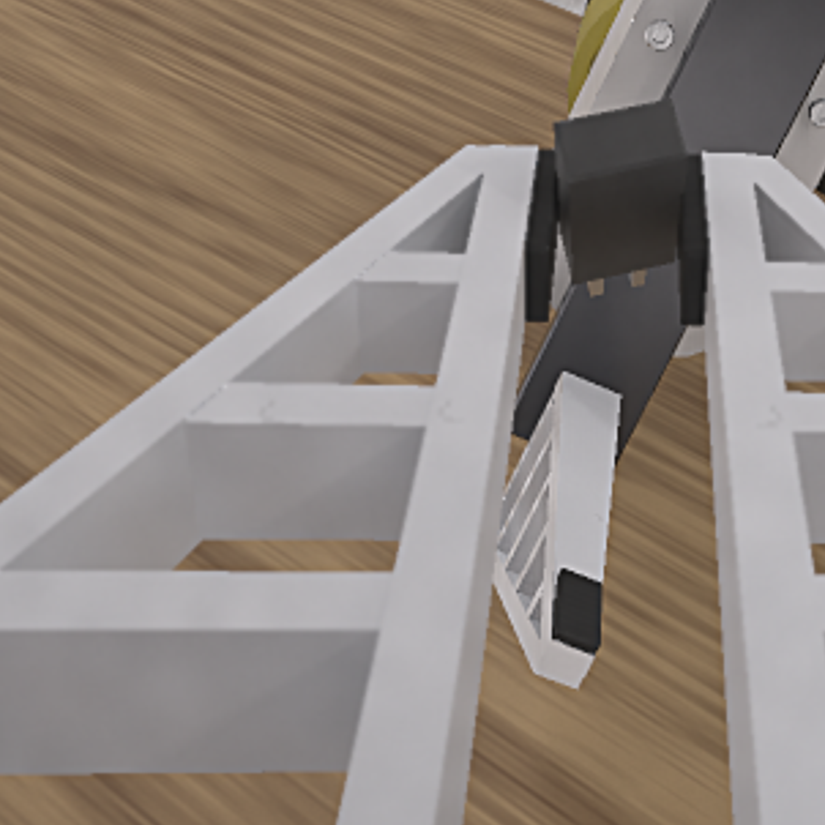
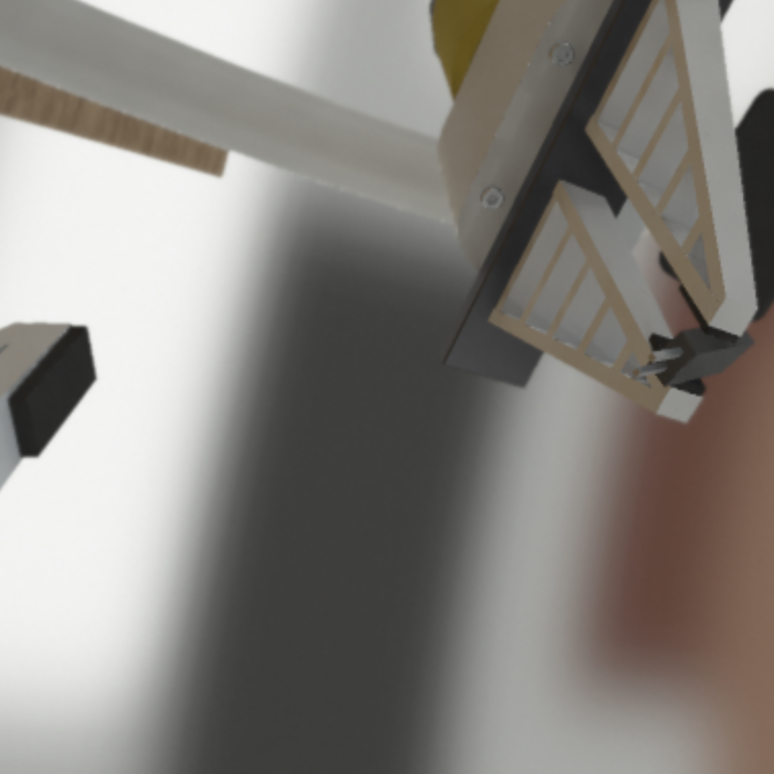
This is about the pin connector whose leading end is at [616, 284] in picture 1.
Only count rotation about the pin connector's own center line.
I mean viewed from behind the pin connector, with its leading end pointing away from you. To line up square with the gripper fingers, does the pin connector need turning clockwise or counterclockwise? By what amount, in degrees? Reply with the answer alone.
15 degrees clockwise
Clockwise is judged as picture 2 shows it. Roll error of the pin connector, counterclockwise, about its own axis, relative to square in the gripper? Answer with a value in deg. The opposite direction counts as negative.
-15
